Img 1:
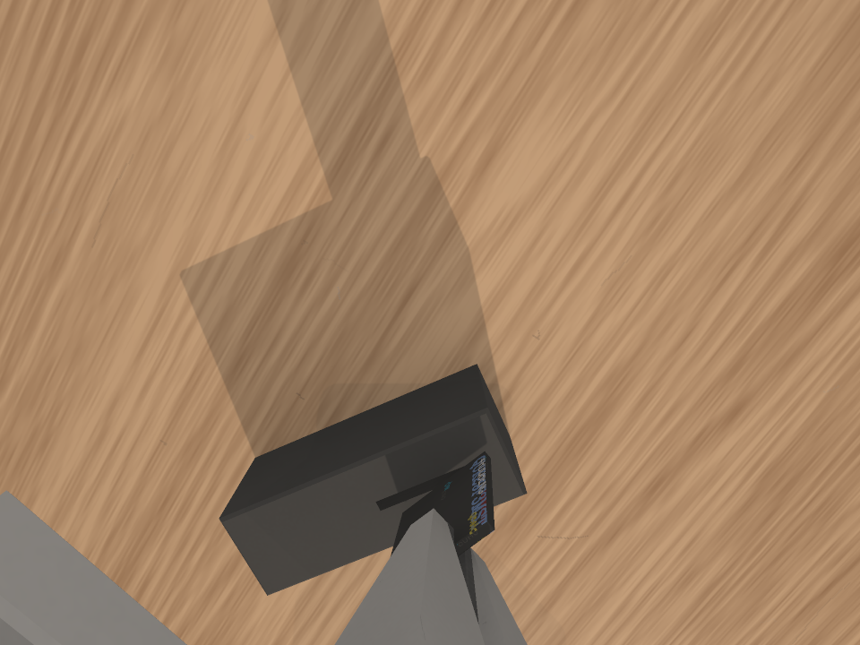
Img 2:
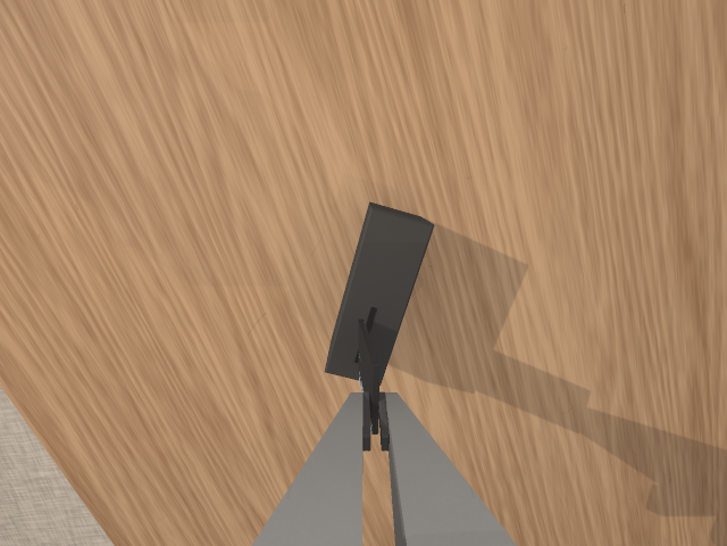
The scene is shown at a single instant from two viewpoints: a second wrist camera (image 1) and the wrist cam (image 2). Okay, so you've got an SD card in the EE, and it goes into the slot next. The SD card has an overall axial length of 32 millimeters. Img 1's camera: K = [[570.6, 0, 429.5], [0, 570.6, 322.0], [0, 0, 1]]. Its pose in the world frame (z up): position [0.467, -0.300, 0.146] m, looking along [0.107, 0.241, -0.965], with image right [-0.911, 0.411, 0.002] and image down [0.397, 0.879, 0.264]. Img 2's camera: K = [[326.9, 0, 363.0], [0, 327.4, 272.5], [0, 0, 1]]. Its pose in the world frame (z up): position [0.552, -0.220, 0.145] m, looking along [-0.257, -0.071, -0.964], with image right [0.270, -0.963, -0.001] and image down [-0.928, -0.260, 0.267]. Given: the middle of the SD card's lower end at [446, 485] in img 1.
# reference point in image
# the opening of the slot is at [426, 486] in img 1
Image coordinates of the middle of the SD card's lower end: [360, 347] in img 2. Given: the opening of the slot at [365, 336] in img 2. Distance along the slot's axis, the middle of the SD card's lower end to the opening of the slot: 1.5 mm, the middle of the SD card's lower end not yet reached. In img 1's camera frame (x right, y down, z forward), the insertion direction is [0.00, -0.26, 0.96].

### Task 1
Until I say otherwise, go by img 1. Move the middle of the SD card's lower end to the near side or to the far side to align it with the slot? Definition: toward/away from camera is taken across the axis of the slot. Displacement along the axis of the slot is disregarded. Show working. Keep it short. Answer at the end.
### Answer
Img 1: leading end at [446, 485], slot at [426, 486]
Img 2: leading end at [360, 347], slot at [365, 336]
Let g be the gap along the axis, d the offset away from img 1's camera, and s the offset to the right in img 1
s ≈ 4.5 mm
In img 1 it looks -0.3 mm out along the axis: 0.52 g + 0.85 d - 0.03 s = -0.3
In img 2 it looks 4.4 mm out along the axis: 0.44 g - 0.57 d + 0.69 s = 4.4
Solving: g = 1.5 mm, d = -1.1 mm
=> Far side
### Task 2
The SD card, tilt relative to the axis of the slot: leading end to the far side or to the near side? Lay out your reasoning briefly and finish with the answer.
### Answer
If it were straight, the SD card would be seen about 31° from end-on
It's seen about 25° from end-on
Its tail end leans 31 - 25 = 6° to the near side, so its leading end points to the far side
=> Far side
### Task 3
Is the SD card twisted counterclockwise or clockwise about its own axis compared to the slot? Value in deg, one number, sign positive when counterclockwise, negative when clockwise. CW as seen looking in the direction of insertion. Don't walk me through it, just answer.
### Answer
16
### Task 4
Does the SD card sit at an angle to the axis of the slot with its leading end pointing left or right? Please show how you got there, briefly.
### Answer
Leading end at [446, 485]
10 mm back along its center line: [443, 506]
If it were straight, that would be at [447, 511]
The difference has a component of 4.0 px left
At about 4.8 px/mm, that's 4.0 / 4.8 = 0.8 mm
Its tail end leans asin(0.8 / 10) = 5° that way, so its leading end points right
=> Right
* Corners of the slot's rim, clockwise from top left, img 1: [375, 501], [473, 462], [478, 471], [380, 510]
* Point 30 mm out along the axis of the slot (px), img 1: [425, 578]
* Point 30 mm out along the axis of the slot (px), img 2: [366, 381]
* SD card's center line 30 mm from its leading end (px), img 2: [374, 396]
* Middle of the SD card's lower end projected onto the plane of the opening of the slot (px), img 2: [360, 345]
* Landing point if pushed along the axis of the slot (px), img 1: [445, 482]
